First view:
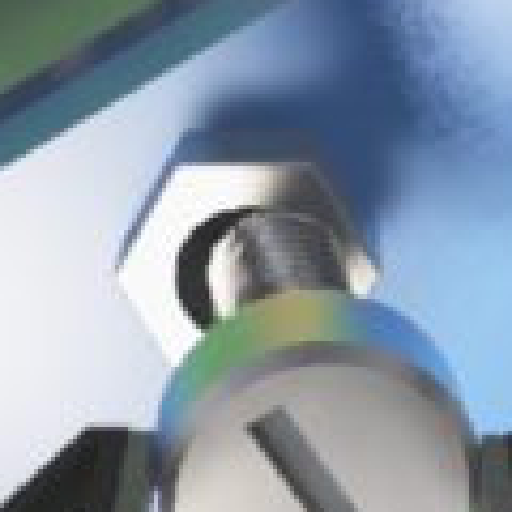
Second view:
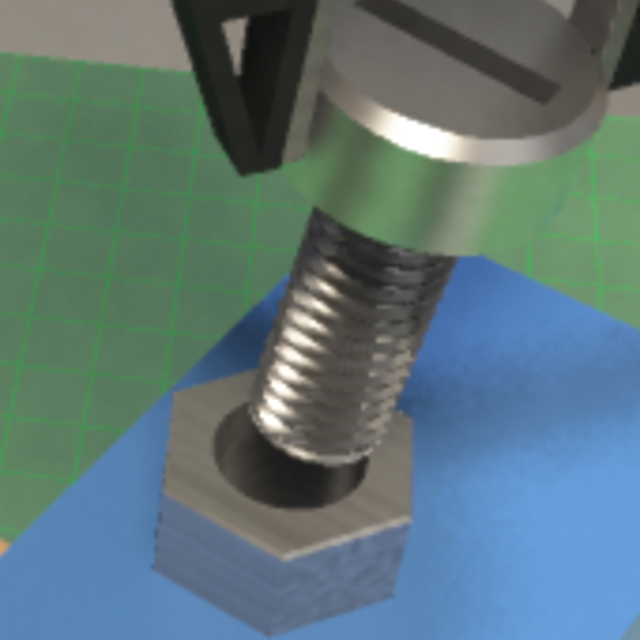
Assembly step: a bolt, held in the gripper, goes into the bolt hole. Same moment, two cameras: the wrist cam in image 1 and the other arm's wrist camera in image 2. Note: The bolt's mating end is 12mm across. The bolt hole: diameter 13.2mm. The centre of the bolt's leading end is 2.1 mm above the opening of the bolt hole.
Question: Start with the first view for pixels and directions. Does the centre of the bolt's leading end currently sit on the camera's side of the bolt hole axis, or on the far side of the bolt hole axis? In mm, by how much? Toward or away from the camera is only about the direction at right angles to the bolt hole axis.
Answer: Camera's side, 2 mm
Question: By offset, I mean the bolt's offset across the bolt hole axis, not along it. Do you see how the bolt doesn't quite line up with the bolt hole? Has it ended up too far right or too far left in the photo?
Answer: It's ended up too far right.
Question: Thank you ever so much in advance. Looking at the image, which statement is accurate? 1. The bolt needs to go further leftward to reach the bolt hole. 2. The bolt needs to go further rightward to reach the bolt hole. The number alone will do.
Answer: 1
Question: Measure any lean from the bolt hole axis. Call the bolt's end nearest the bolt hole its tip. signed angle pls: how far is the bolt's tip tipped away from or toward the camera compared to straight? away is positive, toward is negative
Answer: -3.1°
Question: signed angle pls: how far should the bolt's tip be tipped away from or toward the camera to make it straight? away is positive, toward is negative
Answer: +3.1°
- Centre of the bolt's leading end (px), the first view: x=277, y=271
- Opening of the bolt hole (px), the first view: x=246, y=277
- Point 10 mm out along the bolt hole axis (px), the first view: x=242, y=319
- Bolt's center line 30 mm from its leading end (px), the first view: x=311, y=437
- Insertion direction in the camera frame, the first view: [0.01, -0.18, 0.98]
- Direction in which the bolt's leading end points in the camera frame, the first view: [-0.09, -0.24, 0.97]
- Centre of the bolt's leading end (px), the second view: x=315, y=415
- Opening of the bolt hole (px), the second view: x=290, y=451
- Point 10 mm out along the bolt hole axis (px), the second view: x=305, y=368
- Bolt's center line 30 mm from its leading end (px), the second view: x=419, y=143
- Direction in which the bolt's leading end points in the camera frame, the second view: [-0.13, 0.64, 0.75]
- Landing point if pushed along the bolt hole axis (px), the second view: x=312, y=432
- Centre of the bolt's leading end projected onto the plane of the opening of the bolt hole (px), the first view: x=278, y=262
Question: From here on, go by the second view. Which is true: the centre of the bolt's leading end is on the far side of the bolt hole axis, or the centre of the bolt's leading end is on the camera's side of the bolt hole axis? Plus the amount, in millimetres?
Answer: Far side, 3 mm
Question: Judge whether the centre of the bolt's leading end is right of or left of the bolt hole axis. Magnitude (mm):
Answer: Right, 2 mm
